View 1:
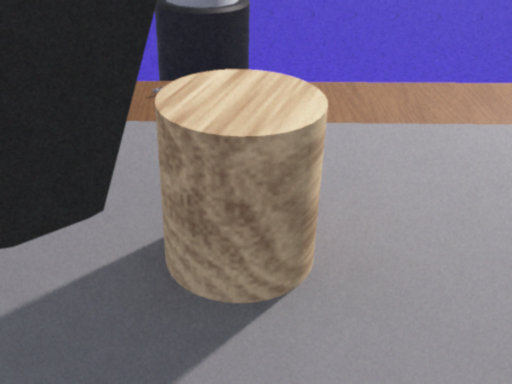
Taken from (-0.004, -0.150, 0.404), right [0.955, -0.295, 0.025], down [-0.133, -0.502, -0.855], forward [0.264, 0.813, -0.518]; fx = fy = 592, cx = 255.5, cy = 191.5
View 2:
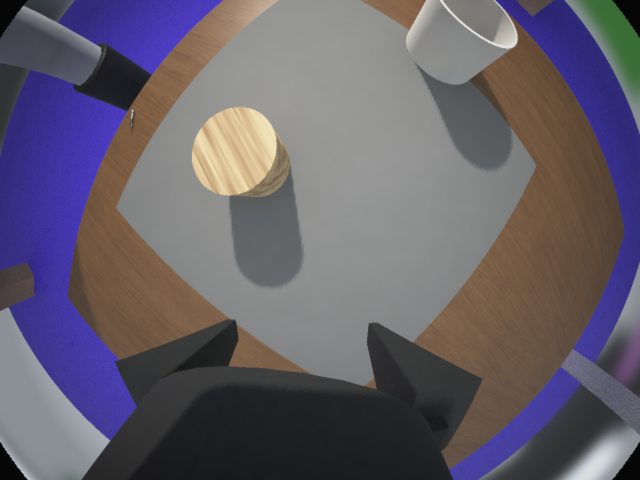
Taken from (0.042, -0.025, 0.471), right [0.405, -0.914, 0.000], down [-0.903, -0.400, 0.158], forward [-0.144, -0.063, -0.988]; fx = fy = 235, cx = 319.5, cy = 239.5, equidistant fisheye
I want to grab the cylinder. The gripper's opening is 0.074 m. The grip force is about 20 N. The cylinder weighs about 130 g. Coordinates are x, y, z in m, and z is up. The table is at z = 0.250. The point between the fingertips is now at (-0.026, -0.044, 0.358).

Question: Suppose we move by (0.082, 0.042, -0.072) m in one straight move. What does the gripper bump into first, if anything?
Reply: The cylinder

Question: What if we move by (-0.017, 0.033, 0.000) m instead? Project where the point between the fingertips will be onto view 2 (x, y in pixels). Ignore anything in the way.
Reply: (237, 333)

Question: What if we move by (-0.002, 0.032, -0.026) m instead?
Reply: (258, 296)

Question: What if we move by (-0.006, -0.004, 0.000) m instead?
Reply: (303, 344)

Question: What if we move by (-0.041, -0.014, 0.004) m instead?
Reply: (297, 392)
